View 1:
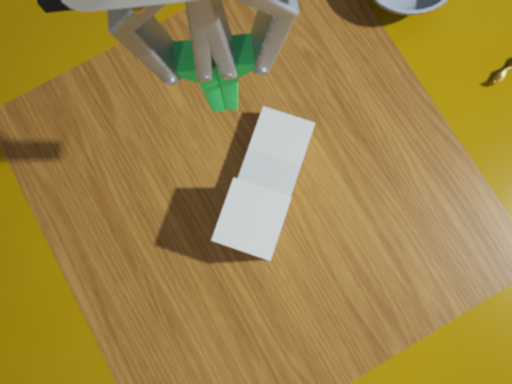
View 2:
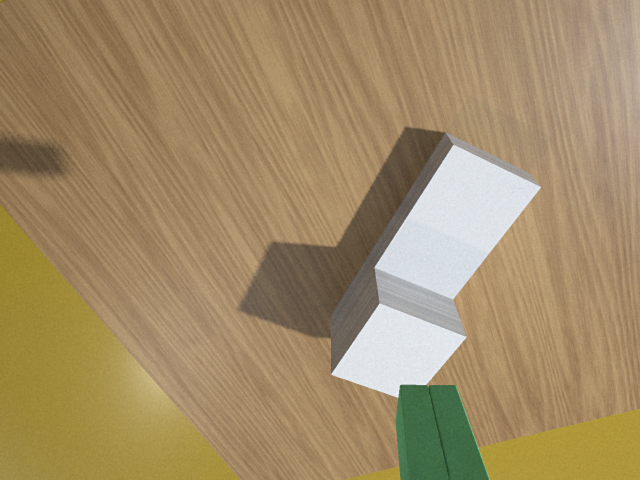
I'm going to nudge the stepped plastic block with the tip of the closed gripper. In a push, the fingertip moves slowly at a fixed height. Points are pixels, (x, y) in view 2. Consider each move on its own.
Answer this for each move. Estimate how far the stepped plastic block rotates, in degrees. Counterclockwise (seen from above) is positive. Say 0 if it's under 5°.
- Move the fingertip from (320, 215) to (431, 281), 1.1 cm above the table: -27
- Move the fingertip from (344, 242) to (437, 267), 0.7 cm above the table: -33
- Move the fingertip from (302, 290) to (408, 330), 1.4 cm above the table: 36
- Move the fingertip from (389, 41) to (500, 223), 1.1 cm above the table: -30
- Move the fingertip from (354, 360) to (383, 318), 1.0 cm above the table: 0
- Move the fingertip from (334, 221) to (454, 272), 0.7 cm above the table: -45
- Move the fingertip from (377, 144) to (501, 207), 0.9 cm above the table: -33
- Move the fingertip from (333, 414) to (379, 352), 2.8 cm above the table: 0
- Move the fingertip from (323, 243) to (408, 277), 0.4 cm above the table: 0
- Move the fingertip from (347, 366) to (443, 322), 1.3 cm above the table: 32
